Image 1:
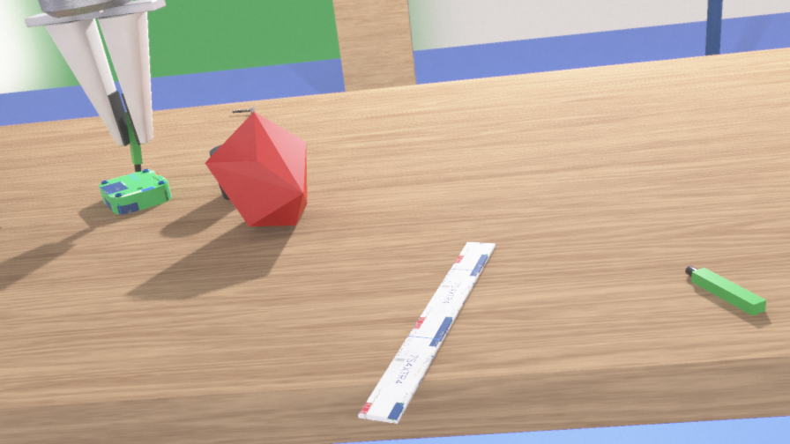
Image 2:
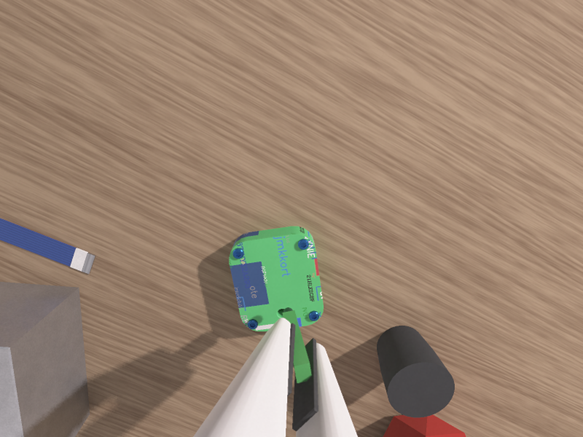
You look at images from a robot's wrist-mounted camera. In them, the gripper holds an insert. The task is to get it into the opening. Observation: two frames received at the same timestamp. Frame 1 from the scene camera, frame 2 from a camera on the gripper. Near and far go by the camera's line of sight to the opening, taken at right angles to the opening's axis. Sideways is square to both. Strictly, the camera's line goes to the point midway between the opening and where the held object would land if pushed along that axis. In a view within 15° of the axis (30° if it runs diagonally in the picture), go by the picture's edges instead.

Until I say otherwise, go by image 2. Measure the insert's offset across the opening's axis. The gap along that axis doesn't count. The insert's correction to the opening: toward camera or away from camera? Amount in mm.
Away from camera, 7.3 mm.
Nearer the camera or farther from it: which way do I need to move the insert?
Farther from it.
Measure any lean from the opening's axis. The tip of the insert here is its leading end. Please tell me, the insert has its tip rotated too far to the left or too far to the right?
Too far to the left.
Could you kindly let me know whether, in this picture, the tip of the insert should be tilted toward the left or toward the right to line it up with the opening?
The tip should be tilted toward the right.
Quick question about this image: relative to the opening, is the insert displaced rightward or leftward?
It's displaced rightward.
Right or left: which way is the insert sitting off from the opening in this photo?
right
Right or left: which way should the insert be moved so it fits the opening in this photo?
left
